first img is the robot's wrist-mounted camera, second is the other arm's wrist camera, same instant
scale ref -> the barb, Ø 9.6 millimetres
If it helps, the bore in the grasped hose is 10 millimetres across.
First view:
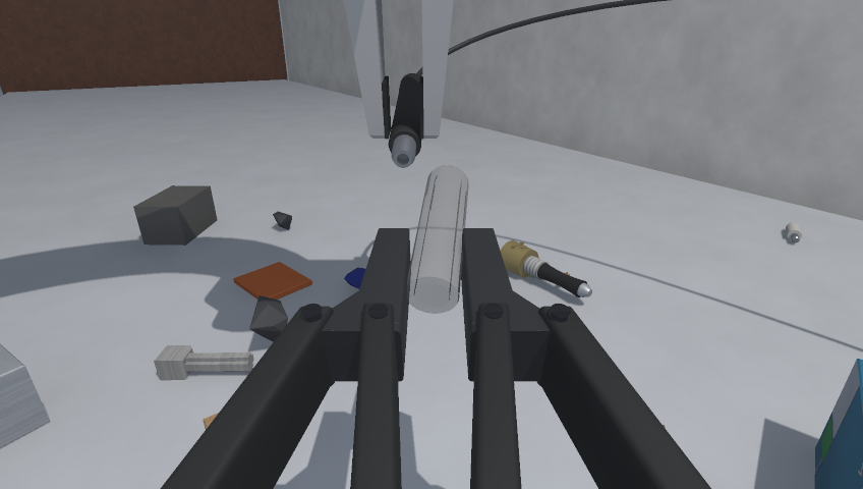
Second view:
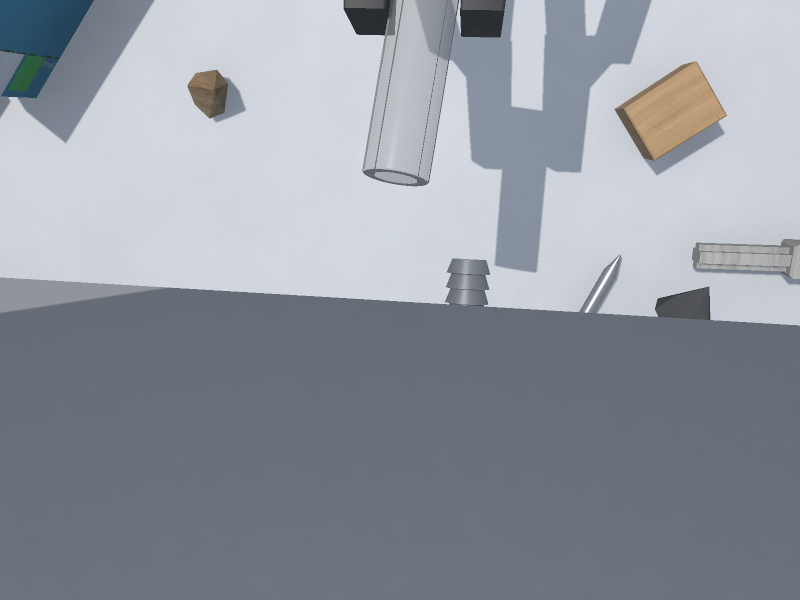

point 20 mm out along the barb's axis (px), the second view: [474, 167]
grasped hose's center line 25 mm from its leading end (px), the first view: [441, 226]
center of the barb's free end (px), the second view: [469, 259]
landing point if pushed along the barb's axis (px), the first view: [447, 162]
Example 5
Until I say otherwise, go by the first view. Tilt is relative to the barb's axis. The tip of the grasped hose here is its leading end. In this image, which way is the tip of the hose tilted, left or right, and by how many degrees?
Right, 5 degrees
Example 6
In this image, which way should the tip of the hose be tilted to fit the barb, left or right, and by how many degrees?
Left, 5 degrees
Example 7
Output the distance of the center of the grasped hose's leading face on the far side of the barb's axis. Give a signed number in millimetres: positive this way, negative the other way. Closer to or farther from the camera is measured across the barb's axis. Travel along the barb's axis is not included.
0.3
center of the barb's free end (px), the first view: [402, 159]
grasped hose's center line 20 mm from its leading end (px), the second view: [410, 89]
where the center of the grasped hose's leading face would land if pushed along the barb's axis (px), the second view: [391, 255]
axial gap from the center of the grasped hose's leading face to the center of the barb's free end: 17.1 mm
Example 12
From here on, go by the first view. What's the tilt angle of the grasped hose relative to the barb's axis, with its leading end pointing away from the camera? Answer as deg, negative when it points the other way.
-7
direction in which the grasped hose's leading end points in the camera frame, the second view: [-0.16, 0.99, -0.03]
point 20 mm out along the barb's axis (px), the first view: [399, 183]
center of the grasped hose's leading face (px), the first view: [448, 182]
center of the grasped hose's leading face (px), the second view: [395, 177]
